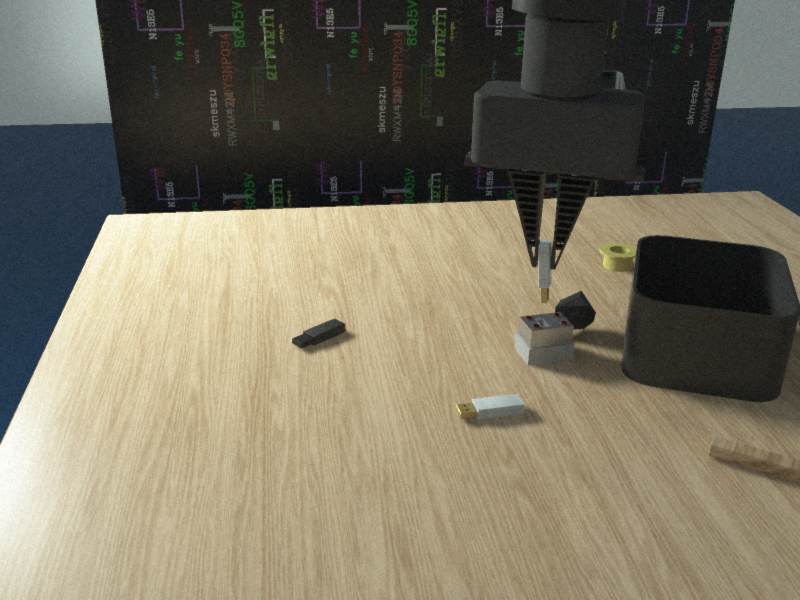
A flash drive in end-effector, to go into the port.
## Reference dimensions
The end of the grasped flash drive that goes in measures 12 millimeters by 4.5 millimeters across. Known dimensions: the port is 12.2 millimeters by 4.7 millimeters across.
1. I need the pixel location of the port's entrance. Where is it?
(542, 322)
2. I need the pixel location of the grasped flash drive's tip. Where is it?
(545, 301)
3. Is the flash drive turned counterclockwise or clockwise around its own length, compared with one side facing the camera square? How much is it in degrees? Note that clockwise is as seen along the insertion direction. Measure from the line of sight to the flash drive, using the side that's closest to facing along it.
Unclear from this view: probably between 17° clockwise and 12° counterclockwise. I'd look again from closer, or from another side.
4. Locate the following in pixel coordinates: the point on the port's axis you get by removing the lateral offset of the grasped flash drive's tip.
(544, 300)
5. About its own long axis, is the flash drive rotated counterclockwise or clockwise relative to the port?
Clockwise
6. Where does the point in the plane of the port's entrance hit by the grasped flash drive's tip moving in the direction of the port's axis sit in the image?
(542, 323)
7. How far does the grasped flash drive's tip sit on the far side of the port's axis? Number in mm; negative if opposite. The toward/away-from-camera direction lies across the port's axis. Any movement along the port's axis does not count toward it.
-1.2
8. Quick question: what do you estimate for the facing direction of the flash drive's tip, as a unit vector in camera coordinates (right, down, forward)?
[0.04, 0.97, 0.25]
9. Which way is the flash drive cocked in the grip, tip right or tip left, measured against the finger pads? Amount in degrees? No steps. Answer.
6° right
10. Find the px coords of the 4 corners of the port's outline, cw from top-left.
(536, 319), (541, 318), (548, 325), (542, 326)
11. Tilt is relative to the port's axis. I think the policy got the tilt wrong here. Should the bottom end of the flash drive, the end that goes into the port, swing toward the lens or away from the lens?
away
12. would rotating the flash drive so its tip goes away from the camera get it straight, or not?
yes
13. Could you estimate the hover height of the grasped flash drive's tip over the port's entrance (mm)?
18.5
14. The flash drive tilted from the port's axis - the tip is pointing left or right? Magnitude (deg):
5° right
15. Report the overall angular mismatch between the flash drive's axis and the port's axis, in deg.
12
